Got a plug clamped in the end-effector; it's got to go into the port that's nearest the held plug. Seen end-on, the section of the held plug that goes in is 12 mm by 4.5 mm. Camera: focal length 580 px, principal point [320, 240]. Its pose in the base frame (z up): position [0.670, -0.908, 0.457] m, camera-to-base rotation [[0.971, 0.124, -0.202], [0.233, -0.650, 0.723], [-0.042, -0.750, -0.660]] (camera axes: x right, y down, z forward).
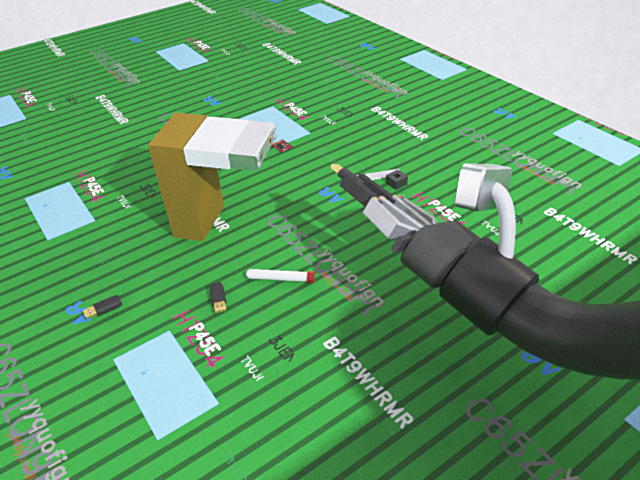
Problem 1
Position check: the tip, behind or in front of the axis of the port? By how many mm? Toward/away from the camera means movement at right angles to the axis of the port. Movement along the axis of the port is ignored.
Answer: Hard to tell from this view: somewhere between 8.0 mm in front and 7.0 mm behind. A closer look or another angle would help.
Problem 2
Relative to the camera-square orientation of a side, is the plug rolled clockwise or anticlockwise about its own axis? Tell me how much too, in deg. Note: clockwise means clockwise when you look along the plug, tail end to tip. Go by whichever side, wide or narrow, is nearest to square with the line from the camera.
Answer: Unclear from this view: probably between 17° clockwise and 25° anticlockwise. A closer look or another angle would help.
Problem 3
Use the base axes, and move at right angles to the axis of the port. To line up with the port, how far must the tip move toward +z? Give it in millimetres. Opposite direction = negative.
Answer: 3.8
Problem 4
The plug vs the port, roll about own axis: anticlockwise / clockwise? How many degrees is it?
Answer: Unclear from this view: somewhere between 59° clockwise and 17° clockwise. A closer look or another angle would help.
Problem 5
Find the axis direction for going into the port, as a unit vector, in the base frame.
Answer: [-1.00, 0.00, 0.00]
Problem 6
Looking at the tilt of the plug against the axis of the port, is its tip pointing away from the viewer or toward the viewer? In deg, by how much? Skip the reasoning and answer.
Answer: 21° away
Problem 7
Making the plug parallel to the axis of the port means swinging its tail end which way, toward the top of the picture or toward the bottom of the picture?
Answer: up
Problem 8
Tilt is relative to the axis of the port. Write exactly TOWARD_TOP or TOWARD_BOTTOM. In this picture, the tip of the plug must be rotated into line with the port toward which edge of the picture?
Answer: TOWARD_BOTTOM
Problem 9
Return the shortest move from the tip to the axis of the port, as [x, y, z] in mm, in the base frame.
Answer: [0.0, 0.1, 3.8]
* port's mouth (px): [261, 155]
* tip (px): [334, 165]
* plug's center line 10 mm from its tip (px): [340, 170]
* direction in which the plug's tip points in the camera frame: [-0.69, -0.60, 0.41]
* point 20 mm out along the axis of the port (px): [279, 157]
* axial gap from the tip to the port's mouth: 82.7 mm
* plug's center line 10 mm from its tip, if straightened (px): [343, 166]
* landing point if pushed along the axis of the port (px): [262, 158]
